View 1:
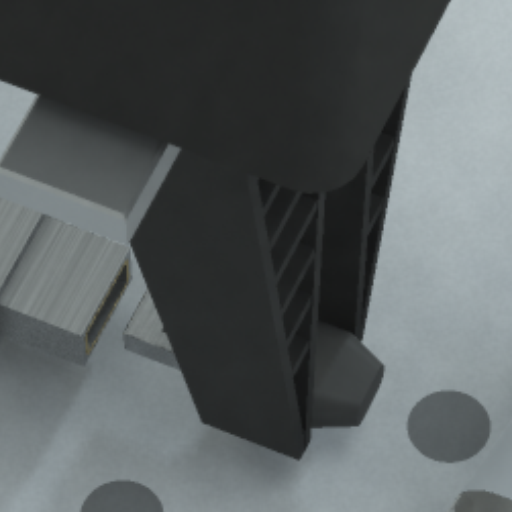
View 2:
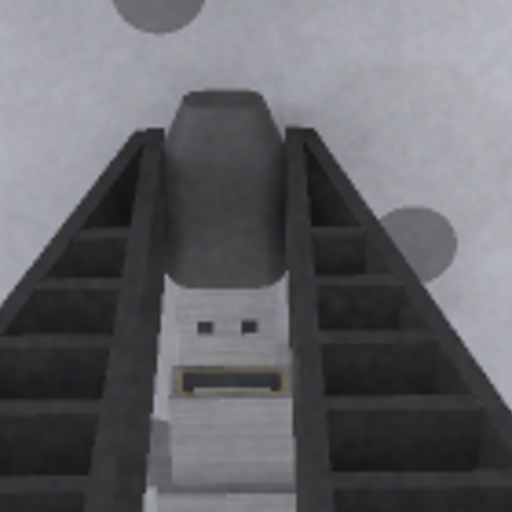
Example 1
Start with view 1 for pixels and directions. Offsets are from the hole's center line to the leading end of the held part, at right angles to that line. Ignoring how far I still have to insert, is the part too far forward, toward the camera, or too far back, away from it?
It's too far forward.
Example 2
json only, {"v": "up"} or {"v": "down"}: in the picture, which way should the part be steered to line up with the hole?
{"v": "down"}
